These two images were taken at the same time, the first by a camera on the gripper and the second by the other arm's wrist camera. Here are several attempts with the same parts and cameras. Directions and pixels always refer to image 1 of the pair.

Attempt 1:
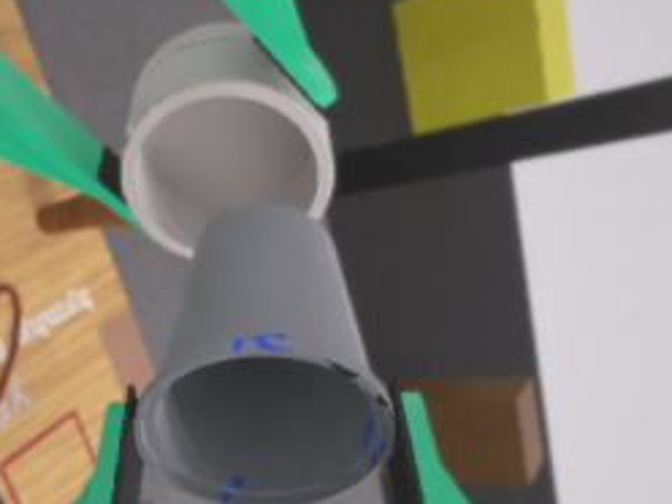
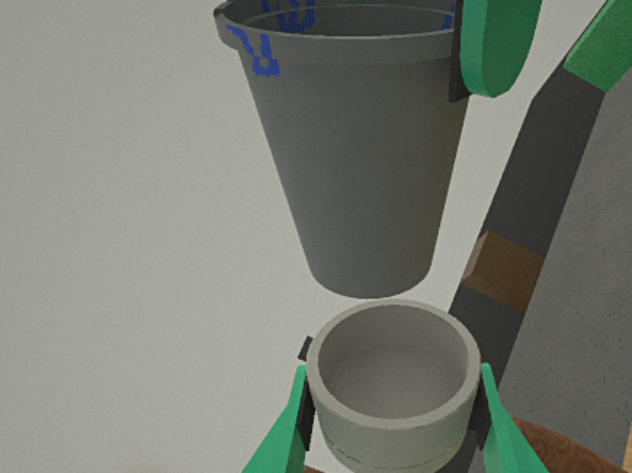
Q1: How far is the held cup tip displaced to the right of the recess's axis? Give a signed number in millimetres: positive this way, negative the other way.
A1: 6.3

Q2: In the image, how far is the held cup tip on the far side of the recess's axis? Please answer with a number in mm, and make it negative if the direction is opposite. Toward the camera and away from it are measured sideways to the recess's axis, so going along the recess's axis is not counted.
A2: 0.7

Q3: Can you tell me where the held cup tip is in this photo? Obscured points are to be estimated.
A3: (263, 263)

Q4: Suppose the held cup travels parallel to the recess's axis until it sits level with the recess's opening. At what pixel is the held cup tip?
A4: (260, 185)

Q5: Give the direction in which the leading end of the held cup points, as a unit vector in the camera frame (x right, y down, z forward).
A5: [0.03, -0.71, 0.70]

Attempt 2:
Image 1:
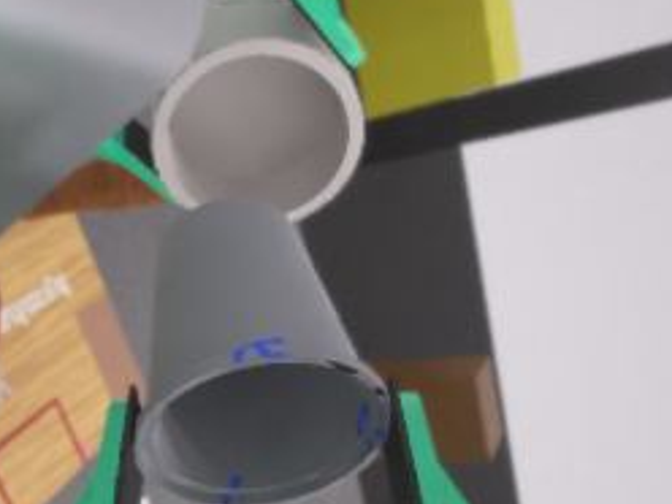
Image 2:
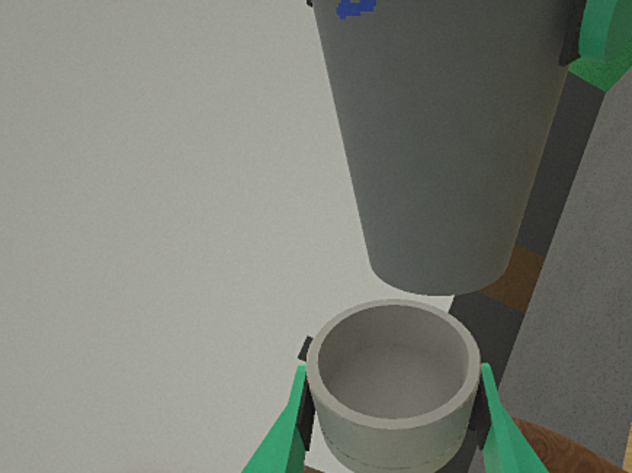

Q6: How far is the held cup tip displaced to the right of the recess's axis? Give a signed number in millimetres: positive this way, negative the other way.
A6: -7.3

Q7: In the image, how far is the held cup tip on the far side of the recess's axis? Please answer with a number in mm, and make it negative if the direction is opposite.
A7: 2.7

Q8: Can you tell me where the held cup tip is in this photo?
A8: (228, 257)

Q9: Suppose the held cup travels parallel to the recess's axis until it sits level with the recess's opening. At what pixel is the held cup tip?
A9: (219, 162)

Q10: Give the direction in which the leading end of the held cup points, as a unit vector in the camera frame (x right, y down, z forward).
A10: [-0.13, -0.74, 0.66]

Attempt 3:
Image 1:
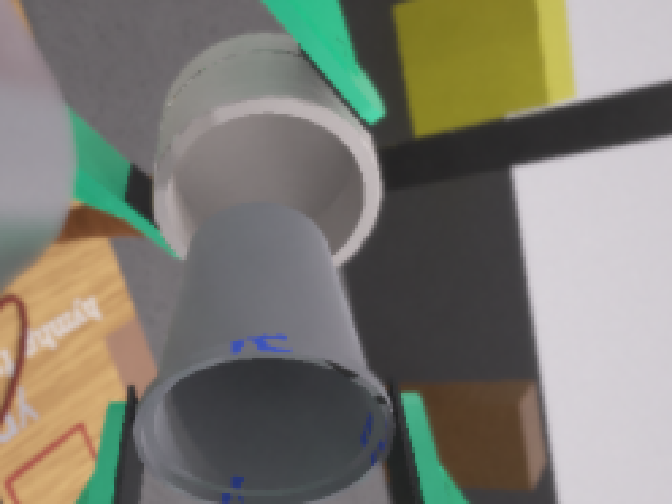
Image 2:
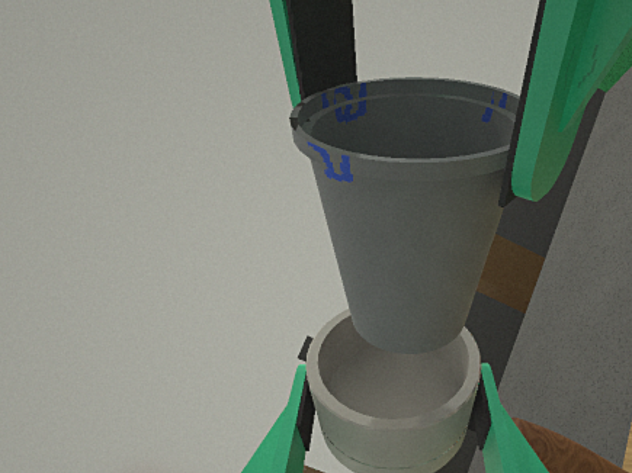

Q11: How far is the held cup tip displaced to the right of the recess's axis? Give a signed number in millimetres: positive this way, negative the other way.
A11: -1.7

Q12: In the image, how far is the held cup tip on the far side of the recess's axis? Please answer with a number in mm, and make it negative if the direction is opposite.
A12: 2.8

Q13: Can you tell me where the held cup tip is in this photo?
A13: (257, 262)

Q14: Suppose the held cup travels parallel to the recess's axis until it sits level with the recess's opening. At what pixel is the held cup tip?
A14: (256, 218)

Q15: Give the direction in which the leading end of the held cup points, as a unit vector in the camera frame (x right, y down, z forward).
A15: [0.01, -0.72, 0.69]
